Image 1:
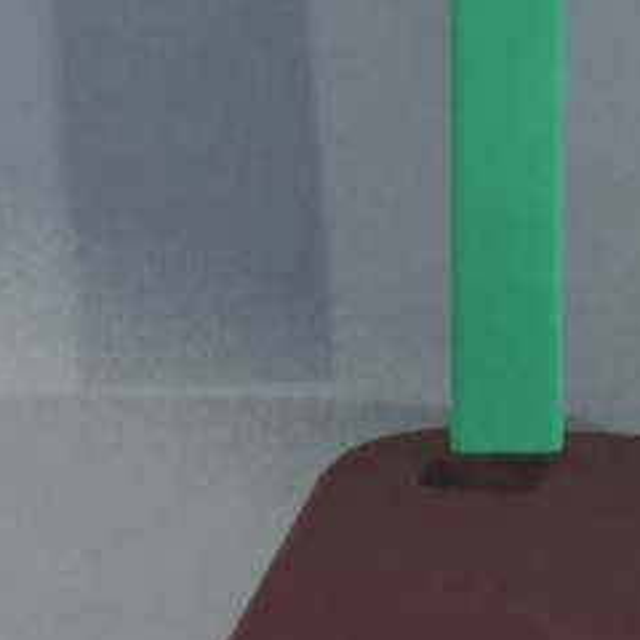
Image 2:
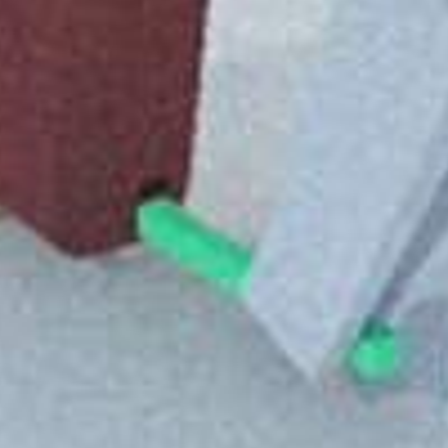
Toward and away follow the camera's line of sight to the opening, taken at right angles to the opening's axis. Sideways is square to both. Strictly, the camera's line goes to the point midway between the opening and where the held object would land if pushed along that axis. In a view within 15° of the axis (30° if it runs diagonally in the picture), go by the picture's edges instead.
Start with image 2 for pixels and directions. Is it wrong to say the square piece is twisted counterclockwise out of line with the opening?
No
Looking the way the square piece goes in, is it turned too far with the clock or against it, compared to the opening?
Against it
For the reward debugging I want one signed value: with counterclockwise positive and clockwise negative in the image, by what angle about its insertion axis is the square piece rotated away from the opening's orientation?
6°
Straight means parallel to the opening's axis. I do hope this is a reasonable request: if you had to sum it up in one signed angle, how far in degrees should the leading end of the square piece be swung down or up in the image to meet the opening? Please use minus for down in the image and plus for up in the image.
+3°
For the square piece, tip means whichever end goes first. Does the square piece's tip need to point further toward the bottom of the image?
No
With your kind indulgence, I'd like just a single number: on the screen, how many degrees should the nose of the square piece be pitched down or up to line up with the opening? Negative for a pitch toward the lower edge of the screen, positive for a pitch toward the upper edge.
+3°
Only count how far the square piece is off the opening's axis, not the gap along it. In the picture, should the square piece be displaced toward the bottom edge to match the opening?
No
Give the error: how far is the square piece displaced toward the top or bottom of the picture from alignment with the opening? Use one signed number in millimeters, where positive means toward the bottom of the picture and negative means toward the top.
+3.5 mm
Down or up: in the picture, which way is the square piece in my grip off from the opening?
down
